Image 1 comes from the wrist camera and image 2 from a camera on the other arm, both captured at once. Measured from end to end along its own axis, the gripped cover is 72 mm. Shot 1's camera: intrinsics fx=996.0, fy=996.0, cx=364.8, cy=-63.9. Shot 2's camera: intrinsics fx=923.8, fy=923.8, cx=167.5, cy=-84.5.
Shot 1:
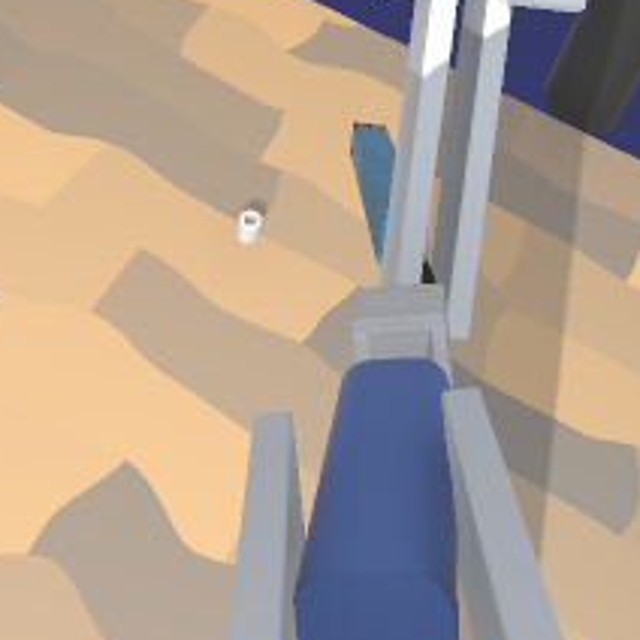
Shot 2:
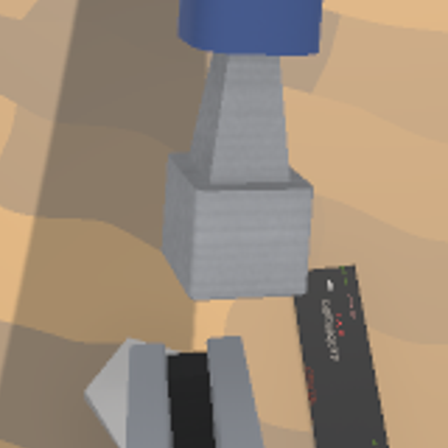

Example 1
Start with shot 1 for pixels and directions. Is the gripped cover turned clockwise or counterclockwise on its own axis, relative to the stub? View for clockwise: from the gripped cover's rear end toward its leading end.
Counterclockwise

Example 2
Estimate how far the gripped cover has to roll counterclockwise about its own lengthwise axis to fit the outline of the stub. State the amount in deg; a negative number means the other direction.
-13

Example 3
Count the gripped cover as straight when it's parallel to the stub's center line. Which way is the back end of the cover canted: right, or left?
It's canted left.

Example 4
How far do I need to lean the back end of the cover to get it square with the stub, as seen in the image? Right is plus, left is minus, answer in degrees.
9°

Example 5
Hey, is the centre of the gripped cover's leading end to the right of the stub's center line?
No

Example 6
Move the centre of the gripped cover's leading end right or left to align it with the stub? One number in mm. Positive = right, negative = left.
4

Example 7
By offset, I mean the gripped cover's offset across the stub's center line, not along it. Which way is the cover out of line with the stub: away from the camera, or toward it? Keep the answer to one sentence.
It is out of line toward the camera.

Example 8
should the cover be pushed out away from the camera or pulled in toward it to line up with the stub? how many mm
pushed out away from the camera, 5 mm

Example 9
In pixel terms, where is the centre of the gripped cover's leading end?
[405, 327]

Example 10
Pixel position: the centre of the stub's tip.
[429, 318]

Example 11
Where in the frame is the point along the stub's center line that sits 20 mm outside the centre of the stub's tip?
[446, 368]

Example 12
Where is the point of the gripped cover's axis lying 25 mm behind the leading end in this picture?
[398, 401]

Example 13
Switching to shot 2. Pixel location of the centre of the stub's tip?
[187, 364]

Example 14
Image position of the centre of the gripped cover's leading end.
[230, 272]

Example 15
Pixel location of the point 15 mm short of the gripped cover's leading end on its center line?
[239, 148]

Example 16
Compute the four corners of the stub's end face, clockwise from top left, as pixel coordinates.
[166, 354], [206, 350], [209, 374], [167, 378]

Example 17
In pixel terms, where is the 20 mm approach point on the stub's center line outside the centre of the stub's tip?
[174, 207]

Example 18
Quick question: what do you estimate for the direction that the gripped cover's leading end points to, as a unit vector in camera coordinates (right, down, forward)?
[-0.07, 1.00, 0.04]

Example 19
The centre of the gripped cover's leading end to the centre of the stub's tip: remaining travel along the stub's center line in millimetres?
13 mm

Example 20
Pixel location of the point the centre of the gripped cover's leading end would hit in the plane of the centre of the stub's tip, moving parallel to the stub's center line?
[238, 373]

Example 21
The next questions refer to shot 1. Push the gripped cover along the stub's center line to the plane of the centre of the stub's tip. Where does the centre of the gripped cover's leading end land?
[397, 298]
